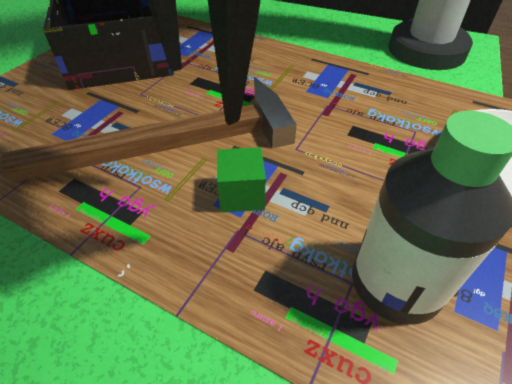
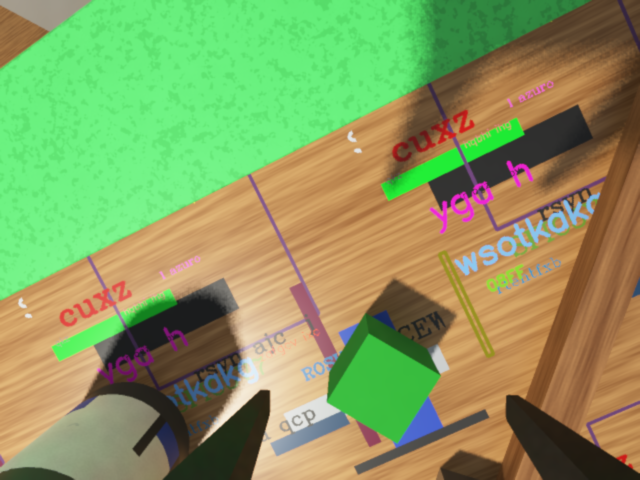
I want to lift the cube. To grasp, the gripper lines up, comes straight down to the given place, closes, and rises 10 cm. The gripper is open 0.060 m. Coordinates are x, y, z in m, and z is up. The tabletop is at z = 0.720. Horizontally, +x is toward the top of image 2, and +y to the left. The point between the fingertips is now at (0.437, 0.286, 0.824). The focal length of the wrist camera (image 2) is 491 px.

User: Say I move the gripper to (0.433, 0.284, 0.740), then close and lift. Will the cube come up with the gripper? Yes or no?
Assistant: No
